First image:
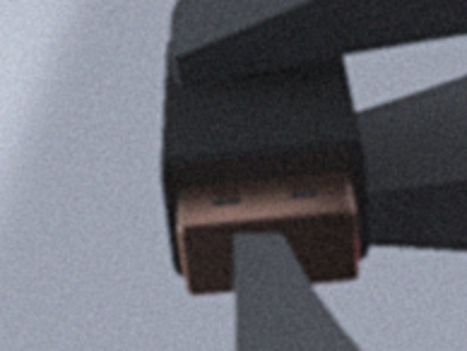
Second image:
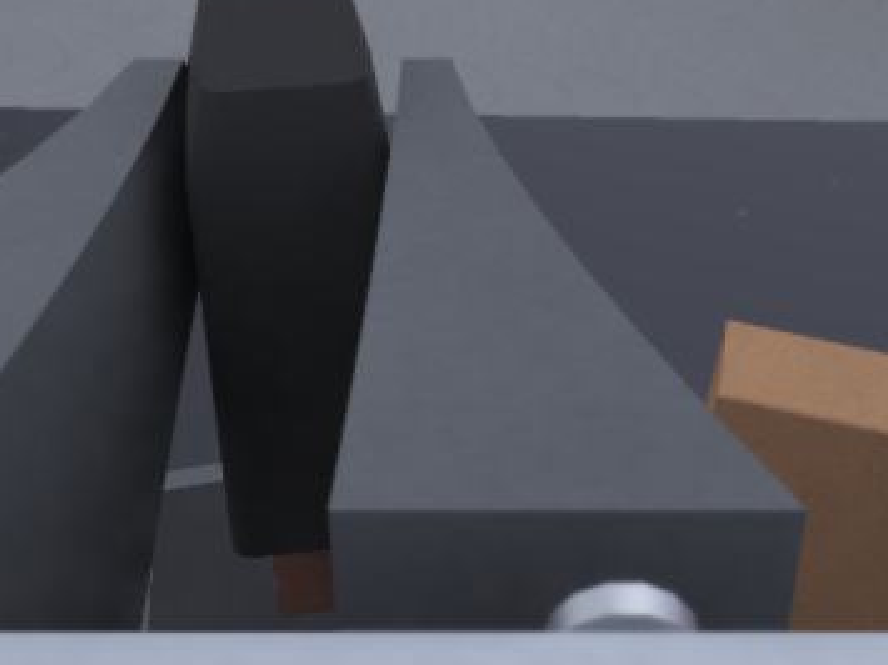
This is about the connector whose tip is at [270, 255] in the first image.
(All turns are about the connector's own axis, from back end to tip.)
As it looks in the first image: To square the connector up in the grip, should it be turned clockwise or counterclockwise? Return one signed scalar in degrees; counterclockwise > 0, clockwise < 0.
+8.7
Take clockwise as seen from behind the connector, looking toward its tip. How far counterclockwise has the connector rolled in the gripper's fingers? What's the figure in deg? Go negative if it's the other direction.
+8.7
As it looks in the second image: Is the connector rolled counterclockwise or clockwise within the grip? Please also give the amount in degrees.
8.7° counterclockwise
